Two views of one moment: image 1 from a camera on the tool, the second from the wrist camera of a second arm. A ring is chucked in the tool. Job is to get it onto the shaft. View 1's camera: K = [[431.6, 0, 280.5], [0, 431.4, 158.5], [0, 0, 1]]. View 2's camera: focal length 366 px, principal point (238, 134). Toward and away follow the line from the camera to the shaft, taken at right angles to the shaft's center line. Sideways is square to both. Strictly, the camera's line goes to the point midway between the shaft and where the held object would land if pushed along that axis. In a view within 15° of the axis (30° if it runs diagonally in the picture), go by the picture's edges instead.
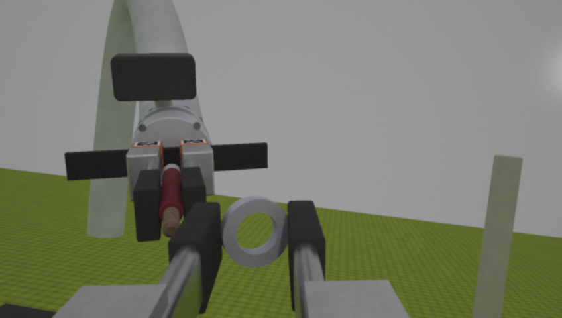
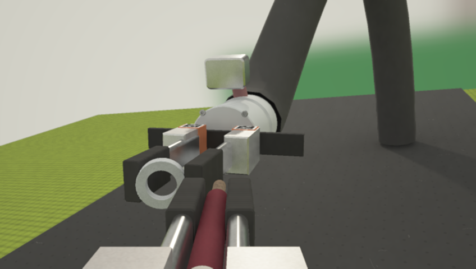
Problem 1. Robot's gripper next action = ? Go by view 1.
Swing the ring's rear end 6° left, pivoting on its leading end. Shift the ring 27.7 mm left and 6.3 mm to the near side. Then slide it straight on.
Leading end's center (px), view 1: (252, 228)
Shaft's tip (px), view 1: (171, 231)
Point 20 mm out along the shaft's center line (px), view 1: (170, 253)
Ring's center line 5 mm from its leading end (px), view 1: (256, 233)
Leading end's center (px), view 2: (161, 185)
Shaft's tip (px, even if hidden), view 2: (219, 185)
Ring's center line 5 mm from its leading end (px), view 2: (162, 182)
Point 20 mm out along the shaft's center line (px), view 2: (221, 174)
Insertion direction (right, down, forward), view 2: [0.00, 0.15, -0.99]
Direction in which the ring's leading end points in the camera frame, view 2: [0.10, 0.19, -0.98]
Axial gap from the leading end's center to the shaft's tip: 3.0 mm
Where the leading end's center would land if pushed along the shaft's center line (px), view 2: (160, 187)
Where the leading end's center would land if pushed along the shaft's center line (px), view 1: (251, 226)
